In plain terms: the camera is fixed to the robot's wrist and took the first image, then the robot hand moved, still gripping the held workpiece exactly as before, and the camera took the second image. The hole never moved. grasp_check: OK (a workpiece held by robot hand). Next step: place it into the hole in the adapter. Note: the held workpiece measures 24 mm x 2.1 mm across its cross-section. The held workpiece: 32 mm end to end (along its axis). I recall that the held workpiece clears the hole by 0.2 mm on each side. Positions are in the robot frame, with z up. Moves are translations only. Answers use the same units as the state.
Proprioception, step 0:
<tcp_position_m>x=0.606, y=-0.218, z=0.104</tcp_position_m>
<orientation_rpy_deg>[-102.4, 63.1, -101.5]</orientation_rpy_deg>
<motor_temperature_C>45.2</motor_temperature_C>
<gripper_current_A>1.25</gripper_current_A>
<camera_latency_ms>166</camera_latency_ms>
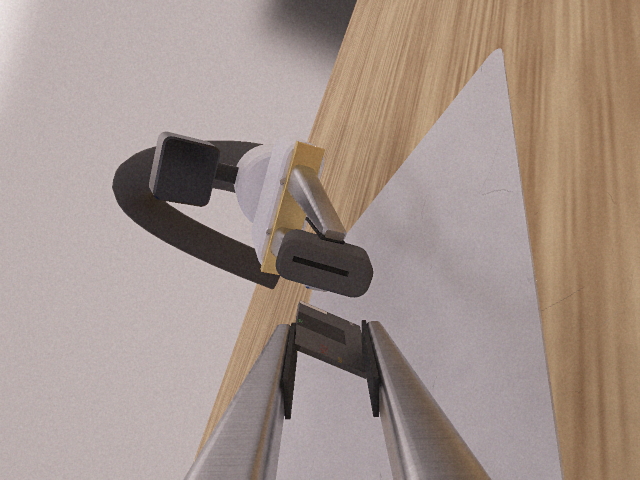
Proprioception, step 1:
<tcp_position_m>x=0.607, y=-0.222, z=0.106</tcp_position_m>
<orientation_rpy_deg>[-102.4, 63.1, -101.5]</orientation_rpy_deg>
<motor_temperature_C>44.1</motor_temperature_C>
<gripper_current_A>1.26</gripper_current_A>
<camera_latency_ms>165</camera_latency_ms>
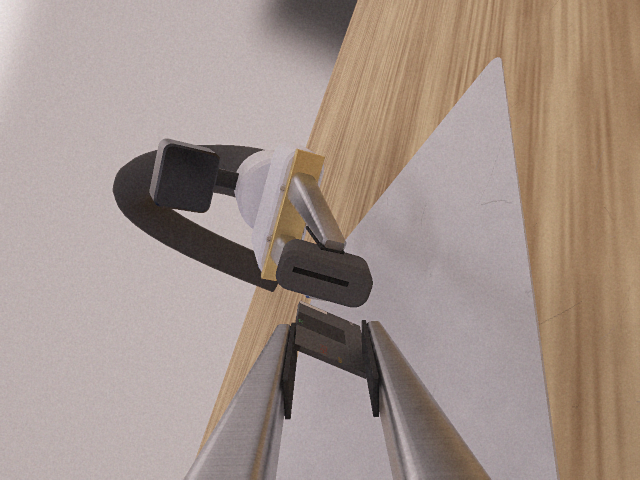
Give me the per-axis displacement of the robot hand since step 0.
x=0.001, y=-0.004, z=0.002

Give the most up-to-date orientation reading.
[-102.4, 63.1, -101.5]

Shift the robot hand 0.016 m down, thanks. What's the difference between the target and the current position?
x=0.000, y=0.000, z=-0.016
